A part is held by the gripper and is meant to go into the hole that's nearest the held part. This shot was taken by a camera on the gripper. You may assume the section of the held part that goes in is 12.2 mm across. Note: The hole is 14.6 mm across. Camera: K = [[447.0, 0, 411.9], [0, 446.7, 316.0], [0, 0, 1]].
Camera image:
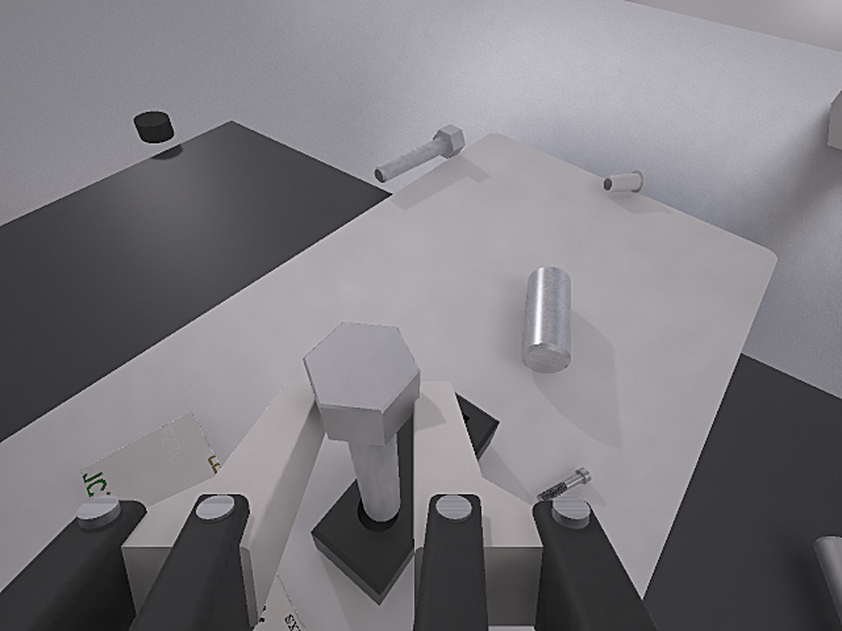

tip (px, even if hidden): (382, 503)
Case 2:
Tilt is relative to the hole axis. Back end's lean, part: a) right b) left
b
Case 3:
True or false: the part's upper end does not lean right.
true
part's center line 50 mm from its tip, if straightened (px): (385, 437)
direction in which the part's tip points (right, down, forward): [0.00, 0.65, 0.76]
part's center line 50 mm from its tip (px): (371, 436)
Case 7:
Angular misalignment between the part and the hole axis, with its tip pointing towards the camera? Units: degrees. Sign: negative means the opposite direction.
0
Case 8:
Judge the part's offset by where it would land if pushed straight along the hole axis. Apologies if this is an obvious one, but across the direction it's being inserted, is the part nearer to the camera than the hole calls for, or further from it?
nearer
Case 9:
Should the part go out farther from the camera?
Yes
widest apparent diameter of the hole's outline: 44 px
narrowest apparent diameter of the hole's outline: 41 px
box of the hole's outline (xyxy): [357, 488, 399, 532]
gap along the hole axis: 9 mm
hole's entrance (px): (378, 509)
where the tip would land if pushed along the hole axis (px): (381, 512)
